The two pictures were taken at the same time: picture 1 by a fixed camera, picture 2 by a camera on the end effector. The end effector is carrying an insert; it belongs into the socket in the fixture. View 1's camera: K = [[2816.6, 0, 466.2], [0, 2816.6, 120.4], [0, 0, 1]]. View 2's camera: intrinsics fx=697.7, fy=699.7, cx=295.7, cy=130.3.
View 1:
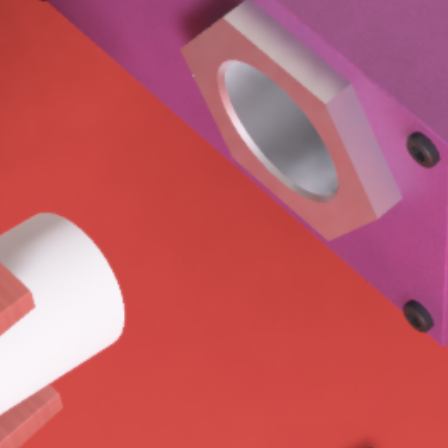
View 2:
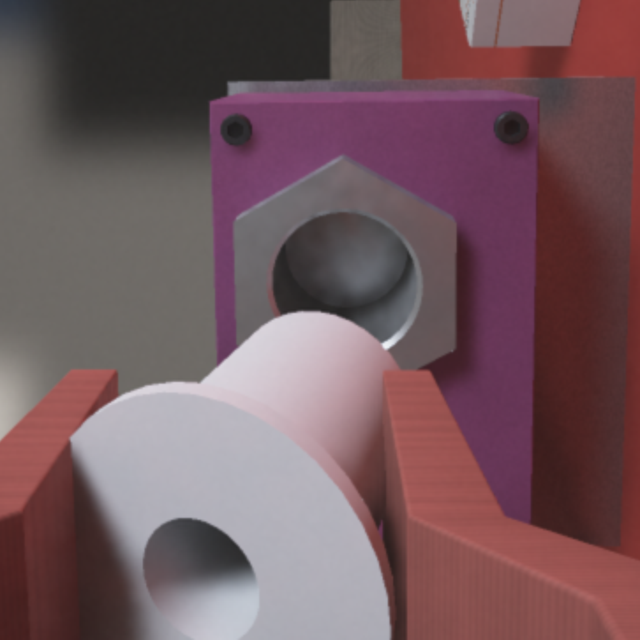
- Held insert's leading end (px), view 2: (319, 404)
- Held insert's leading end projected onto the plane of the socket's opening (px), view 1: (272, 121)
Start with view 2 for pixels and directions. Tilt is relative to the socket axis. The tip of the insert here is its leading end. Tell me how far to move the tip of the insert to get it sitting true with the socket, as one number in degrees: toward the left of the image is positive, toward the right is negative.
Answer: 15°
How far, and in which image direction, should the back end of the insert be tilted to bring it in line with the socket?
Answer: 15° to the right
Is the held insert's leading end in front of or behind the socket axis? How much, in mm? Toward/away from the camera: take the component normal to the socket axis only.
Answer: Behind, 1.3 mm
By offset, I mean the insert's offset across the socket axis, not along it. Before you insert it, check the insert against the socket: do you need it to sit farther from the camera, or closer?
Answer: Closer
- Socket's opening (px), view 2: (343, 285)
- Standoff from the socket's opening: 44.7 mm
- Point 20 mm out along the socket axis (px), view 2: (341, 324)
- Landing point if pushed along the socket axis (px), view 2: (331, 290)
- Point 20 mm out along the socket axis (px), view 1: (190, 201)
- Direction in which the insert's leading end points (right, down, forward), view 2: [0.34, -0.09, 0.94]
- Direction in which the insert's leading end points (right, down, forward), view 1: [0.66, -0.42, 0.62]
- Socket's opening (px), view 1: (277, 132)
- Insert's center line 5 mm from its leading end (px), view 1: (49, 293)
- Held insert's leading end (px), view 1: (72, 279)
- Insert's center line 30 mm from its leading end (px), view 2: (214, 558)
